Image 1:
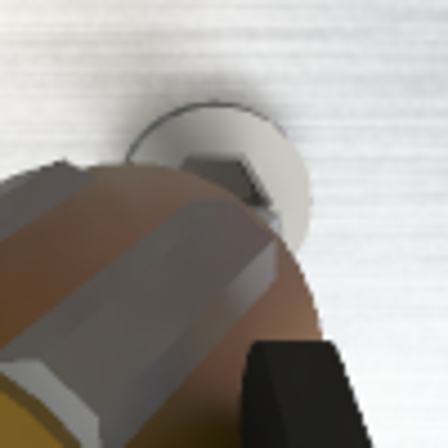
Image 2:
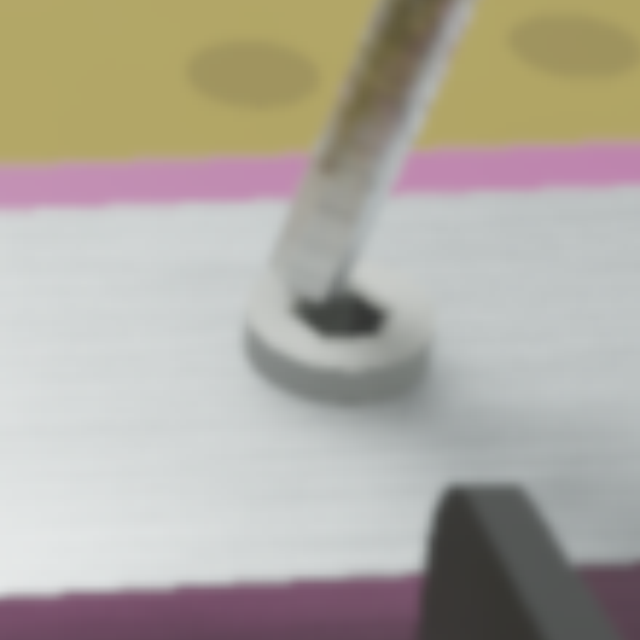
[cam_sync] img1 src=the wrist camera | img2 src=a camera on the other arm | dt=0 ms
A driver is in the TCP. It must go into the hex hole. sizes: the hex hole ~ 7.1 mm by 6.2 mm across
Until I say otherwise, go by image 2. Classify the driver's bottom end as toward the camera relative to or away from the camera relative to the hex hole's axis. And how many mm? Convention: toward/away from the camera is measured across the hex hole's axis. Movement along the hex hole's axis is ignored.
away, 1.9 mm

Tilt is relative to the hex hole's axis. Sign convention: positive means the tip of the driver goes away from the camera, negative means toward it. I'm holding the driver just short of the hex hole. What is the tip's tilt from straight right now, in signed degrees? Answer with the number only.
-5

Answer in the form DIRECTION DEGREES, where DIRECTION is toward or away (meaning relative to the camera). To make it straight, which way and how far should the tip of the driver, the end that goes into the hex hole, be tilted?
away 5

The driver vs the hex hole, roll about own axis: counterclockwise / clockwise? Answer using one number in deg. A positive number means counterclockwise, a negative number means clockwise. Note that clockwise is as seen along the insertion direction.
-19

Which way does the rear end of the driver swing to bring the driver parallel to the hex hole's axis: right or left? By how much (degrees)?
left, 15 deg

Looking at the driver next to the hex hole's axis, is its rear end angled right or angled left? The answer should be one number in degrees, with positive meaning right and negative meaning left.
+15
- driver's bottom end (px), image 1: (248, 240)
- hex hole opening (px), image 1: (216, 203)
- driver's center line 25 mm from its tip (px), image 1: (184, 302)
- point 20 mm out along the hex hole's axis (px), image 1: (244, 245)
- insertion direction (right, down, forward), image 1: [0.00, -0.13, 0.99]
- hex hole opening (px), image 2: (340, 309)
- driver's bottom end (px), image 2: (303, 281)
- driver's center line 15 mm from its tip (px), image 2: (378, 111)
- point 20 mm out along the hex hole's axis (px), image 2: (370, 74)
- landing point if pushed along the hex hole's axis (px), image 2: (302, 290)
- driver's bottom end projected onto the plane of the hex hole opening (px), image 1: (247, 238)
